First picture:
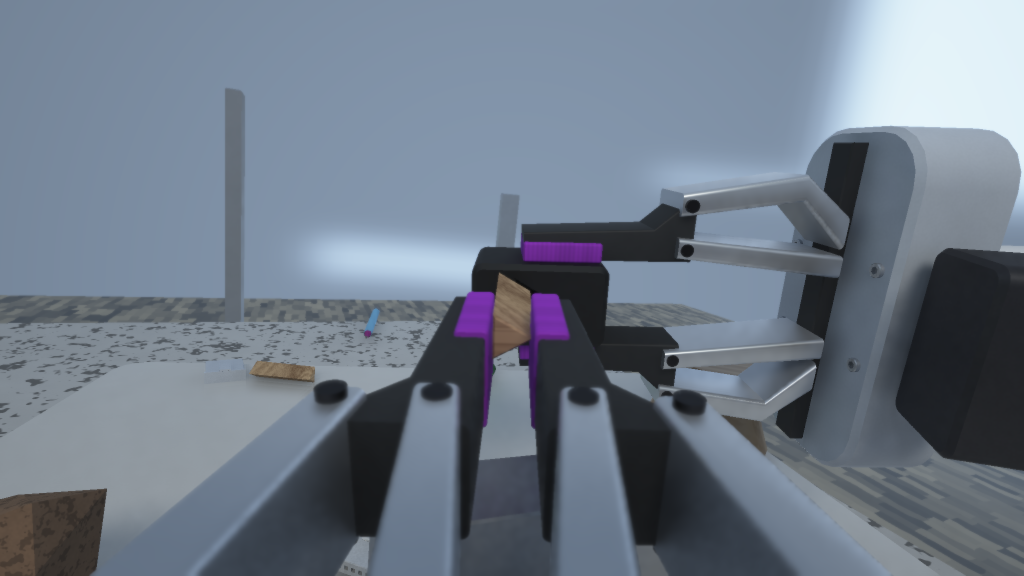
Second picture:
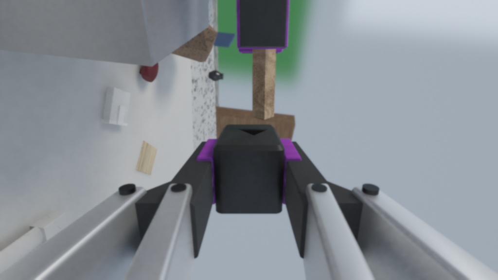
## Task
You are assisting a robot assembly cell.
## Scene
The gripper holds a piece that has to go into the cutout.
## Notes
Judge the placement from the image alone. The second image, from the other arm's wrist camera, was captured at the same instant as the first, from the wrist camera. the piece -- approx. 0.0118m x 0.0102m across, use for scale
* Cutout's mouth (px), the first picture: [527, 301]
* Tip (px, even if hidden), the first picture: [509, 290]
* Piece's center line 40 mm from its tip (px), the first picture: [506, 335]
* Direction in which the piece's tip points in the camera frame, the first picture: [0.01, -0.28, 0.96]
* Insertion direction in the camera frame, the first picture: [0.01, -0.28, 0.96]
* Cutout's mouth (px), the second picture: [253, 131]
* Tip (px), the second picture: [263, 118]
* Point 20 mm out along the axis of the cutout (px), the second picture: [253, 91]
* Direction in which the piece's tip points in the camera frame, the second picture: [0.00, 0.97, 0.26]
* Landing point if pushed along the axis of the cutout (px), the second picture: [263, 128]
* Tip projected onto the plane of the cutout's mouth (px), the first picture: [509, 285]
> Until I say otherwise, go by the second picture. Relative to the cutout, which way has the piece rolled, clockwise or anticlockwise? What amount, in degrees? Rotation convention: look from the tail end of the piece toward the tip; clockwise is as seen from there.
0 deg
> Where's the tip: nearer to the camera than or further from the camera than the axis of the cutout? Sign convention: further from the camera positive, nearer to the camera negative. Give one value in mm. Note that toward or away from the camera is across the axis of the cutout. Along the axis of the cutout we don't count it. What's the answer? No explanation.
6.5
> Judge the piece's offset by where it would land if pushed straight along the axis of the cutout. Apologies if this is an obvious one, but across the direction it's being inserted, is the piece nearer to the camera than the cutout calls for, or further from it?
further
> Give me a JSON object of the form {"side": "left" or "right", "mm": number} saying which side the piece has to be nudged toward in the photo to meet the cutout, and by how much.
{"side": "left", "mm": 5.2}
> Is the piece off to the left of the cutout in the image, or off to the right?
It's off to the right.
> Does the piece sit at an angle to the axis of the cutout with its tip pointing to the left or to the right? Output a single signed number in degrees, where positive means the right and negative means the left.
0
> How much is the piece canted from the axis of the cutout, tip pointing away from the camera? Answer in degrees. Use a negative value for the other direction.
0
